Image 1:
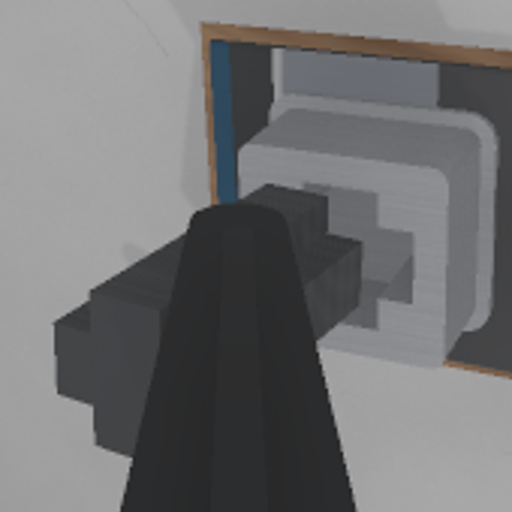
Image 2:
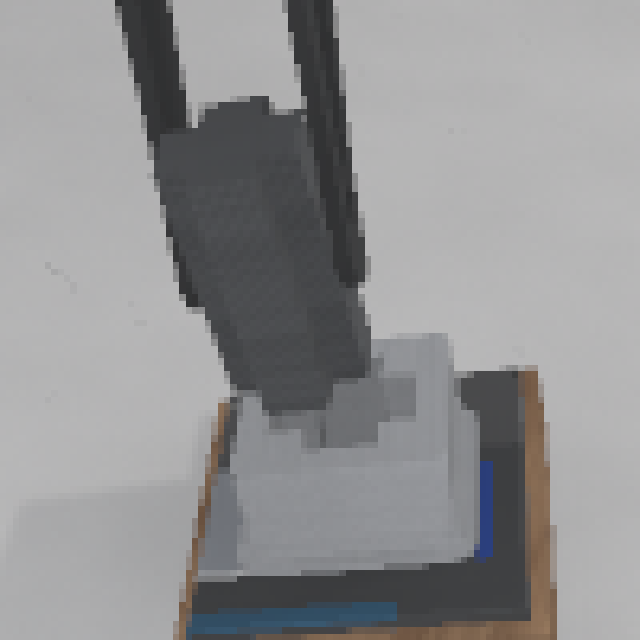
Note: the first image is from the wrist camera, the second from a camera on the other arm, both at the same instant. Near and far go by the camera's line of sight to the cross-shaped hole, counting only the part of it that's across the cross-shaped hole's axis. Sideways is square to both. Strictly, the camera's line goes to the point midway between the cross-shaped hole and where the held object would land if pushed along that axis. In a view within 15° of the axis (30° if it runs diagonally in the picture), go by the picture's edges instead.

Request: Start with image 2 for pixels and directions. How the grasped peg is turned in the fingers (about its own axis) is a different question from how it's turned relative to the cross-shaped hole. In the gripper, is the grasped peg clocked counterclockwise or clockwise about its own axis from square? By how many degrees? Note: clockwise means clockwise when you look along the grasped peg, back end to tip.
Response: 0°
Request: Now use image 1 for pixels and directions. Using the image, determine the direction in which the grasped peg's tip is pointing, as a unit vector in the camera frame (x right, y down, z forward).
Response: [0.51, -0.32, 0.80]
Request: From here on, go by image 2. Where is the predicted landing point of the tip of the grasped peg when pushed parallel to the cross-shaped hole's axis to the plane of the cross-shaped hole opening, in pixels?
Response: [315, 416]
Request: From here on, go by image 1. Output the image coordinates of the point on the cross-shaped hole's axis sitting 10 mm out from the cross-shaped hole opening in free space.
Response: [310, 291]
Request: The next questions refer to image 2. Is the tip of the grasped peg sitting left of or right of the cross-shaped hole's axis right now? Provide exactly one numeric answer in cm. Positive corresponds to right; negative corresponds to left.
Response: -0.39
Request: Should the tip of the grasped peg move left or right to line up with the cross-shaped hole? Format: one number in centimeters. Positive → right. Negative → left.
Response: +0.39
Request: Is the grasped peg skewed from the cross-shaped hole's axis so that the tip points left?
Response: No
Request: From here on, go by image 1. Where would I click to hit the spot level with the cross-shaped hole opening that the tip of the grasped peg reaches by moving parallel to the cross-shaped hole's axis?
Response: [321, 230]
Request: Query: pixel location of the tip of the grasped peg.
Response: [295, 257]
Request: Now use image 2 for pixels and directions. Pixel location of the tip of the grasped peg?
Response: [303, 365]
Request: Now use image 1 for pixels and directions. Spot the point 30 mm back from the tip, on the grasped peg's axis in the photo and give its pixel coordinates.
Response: [160, 355]
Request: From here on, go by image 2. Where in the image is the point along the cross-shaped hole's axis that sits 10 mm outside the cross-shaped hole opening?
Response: [328, 341]
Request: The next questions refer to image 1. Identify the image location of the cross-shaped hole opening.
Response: [340, 257]
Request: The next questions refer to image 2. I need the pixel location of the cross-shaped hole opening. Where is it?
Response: [342, 402]
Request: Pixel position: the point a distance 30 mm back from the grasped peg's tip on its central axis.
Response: [241, 182]
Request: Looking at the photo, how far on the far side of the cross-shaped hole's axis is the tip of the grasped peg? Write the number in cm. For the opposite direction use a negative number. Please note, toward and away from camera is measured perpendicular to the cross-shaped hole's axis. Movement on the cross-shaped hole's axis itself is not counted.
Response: -0.19
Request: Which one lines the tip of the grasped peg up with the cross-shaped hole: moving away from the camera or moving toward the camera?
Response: Away
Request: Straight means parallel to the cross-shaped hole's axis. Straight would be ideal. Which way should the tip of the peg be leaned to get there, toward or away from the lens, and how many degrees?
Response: Toward the lens, 4°
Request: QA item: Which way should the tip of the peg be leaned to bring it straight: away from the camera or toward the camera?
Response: The tip should be leaned 4° toward the camera.
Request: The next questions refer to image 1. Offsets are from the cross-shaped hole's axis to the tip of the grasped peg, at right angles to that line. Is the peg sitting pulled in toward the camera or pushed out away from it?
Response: Pulled in toward the camera, 1.1 mm.
